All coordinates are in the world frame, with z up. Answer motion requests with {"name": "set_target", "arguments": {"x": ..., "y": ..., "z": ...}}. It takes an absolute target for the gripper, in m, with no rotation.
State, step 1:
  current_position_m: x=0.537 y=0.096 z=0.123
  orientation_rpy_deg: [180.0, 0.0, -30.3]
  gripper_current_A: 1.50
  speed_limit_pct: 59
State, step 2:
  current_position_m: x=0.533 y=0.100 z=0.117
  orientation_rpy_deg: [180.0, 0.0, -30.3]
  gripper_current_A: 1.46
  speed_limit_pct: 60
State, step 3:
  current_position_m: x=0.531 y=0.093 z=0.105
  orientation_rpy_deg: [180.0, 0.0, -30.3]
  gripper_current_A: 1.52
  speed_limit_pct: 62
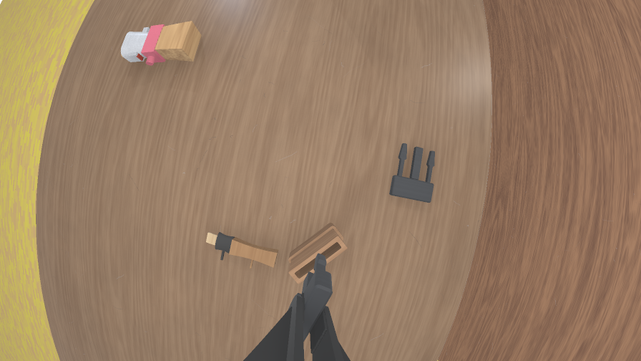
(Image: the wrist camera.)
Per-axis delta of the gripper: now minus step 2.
x=-0.002 y=-0.007 z=-0.012
